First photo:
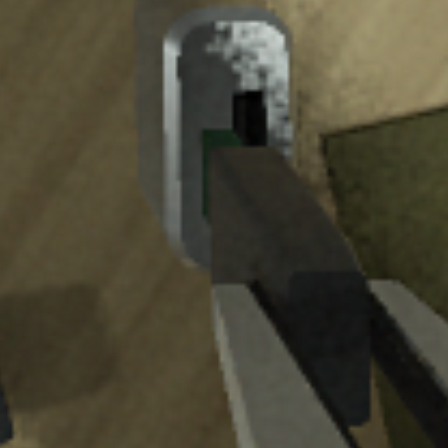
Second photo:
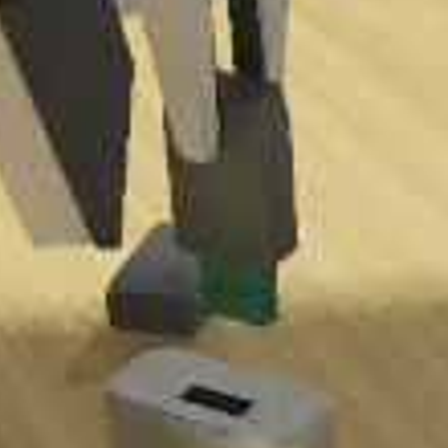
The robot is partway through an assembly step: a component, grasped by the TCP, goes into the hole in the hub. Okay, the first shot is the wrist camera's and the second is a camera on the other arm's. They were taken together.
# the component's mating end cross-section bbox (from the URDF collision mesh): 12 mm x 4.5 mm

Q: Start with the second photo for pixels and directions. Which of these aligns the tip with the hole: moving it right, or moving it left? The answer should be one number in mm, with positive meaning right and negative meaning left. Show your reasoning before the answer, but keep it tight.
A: Tip at (241, 314), hole at (216, 400)
Gap along the axis ≈ 11.9 mm
Pushed straight in, it lands at (247, 376)
Its miss has a component of 33.1 px right
Scale that way ≈ 6.16 px/mm
Offset = 33.1 / 6.16 = 5.4 mm
Answer: -5.4
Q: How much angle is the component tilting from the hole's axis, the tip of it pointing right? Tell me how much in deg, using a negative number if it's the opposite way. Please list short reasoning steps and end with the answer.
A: Tip at (241, 314)
30 mm back along its center line: (228, 146)
If it were straight, that would be at (225, 146)
The difference has a component of 2.8 px right
At about 6.54 px/mm, that's 2.8 / 6.54 = 0.4 mm
Its tail end leans asin(0.4 / 30) = 1° that way, so its tip points left
Answer: -1
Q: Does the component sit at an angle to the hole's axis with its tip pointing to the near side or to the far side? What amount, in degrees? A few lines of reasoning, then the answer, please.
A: If it were straight, the component would be seen about 60° from end-on
It's seen about 60° from end-on
Its tail end leans 60 - 60 = 0°
Answer: 0 degrees
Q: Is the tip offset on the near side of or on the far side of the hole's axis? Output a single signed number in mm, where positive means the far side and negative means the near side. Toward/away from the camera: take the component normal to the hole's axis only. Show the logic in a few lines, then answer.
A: The second photo: tip at (241, 314), hole at (216, 400)
The first photo: tip at (217, 172), hole at (249, 133)
Let g be the gap along the axis, d the offset away from the second photo's camera, and s the offset to the right in the second photo
s ≈ 5.4 mm
In the second photo it looks 13.4 mm out along the axis: 0.84 g + 0.54 d - 0.01 s = 13.4
In the first photo it looks -6.7 mm across the axis (right is positive): -1.0 d - 0.05 s = -6.7
Solving: g = 11.9 mm, d = 6.4 mm
Answer: +6.4
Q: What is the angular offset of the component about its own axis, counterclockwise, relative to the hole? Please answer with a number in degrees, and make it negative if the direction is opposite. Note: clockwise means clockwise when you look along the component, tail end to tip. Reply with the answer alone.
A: 0
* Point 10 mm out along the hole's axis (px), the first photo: (273, 166)
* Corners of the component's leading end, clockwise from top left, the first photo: (200, 129), (233, 128), (235, 215), (202, 216)
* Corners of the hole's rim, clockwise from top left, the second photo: (176, 398), (194, 384), (256, 402), (239, 417)
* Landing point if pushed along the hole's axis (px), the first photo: (192, 133)
